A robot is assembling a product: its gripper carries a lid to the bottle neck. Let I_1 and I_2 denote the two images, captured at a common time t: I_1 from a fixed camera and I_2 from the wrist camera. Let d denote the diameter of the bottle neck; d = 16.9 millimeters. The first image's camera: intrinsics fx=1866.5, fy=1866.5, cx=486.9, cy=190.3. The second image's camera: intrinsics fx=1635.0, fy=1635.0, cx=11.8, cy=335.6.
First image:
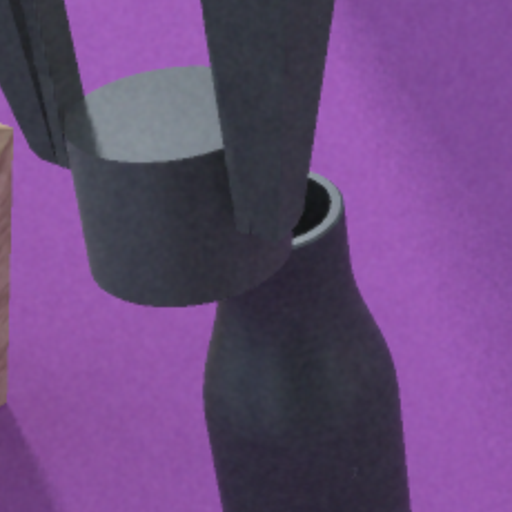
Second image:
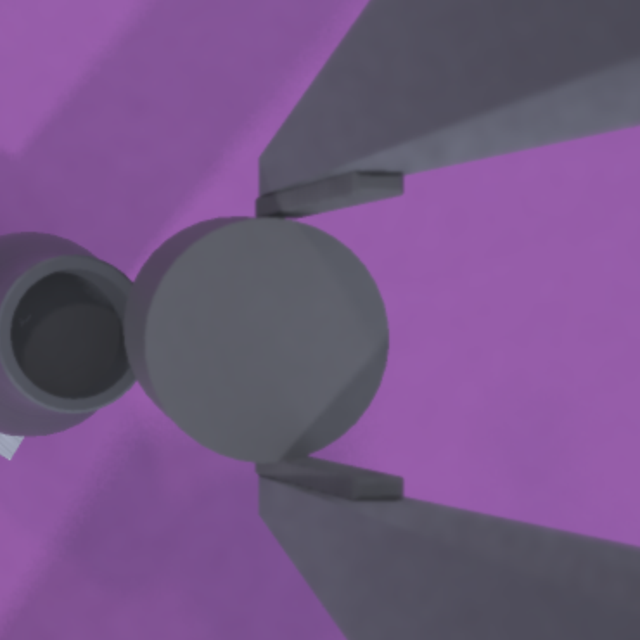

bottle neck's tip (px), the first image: [274, 207]
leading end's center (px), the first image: [192, 253]
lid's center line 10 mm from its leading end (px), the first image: [180, 177]
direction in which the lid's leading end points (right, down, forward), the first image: [0.06, 0.87, 0.49]
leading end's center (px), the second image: [233, 326]
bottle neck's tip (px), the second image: [74, 334]
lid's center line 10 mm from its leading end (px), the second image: [251, 334]
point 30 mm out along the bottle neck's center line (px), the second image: [138, 333]
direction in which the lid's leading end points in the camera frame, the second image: [-0.04, -0.08, 1.00]
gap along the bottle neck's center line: 4.4 mm
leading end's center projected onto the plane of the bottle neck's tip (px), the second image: [221, 326]
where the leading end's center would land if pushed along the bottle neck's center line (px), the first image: [197, 283]
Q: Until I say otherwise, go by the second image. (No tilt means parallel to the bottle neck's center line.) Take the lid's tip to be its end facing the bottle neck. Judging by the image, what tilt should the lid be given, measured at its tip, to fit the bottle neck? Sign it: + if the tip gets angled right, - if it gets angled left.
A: -6°
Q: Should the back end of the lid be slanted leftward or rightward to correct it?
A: It should be slanted rightward.
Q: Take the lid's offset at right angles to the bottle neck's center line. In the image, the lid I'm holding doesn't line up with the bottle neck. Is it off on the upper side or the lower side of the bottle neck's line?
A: upper
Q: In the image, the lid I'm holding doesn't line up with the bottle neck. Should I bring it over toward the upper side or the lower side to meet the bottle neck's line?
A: lower
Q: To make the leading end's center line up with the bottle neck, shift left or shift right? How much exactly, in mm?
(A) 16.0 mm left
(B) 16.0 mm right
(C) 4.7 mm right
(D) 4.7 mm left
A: A
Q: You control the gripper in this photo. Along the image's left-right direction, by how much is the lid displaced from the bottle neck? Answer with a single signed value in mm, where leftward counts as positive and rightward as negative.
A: -16.0 mm
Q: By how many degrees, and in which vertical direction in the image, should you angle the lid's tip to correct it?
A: 5° down
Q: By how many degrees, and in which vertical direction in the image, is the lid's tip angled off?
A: 5° up
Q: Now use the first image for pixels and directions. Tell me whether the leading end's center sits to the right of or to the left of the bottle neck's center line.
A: left
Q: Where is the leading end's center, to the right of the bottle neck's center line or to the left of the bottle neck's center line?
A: left
